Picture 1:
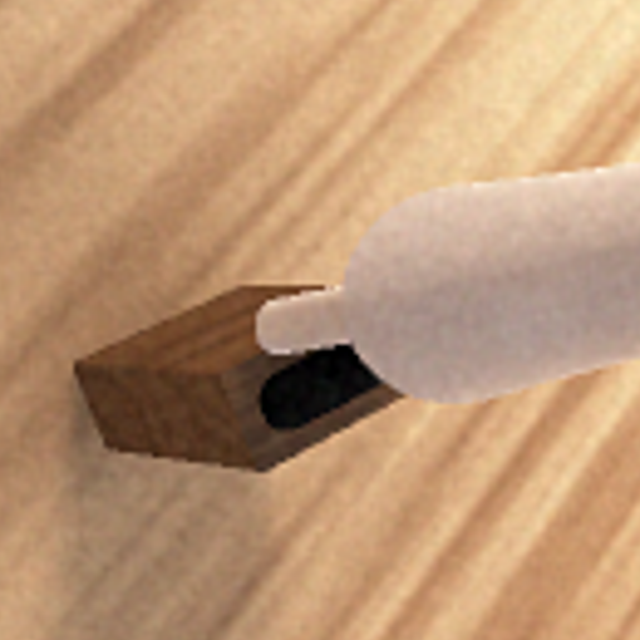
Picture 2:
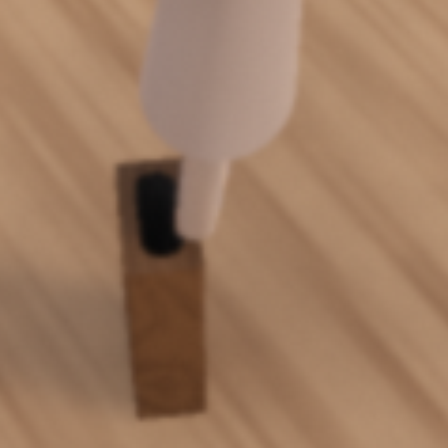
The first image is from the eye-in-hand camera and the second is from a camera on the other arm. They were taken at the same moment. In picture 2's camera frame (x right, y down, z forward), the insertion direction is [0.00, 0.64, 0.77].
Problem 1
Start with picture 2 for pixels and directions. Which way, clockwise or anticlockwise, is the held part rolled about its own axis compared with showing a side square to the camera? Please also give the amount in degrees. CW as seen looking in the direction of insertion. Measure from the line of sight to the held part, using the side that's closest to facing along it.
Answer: Clockwise, 5 degrees
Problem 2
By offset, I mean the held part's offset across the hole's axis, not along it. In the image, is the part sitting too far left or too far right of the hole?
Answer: Right
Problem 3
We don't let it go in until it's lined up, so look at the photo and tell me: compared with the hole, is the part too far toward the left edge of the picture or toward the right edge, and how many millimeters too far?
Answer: Toward the right edge, 5 mm
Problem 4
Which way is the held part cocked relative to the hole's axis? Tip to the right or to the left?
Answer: Left
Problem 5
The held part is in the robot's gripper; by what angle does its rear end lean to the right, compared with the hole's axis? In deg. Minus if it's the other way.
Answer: +5
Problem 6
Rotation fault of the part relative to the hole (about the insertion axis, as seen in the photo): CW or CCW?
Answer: CW
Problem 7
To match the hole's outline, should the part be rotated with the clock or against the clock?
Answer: against
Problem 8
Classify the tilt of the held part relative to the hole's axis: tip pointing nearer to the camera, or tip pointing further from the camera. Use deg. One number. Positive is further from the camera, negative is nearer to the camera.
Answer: +4
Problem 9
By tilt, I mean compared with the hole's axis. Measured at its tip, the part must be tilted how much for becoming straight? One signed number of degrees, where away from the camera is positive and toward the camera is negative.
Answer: -4°
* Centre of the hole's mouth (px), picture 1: (334, 375)
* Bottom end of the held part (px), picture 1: (324, 320)
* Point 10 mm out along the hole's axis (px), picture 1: (393, 379)
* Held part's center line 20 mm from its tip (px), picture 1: (458, 294)
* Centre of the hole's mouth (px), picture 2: (158, 213)
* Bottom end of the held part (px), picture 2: (201, 198)
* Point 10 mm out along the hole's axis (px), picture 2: (155, 158)
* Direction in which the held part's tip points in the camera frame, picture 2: [-0.09, 0.58, 0.81]
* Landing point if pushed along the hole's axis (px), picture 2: (202, 209)
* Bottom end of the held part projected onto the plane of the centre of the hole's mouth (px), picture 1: (312, 319)
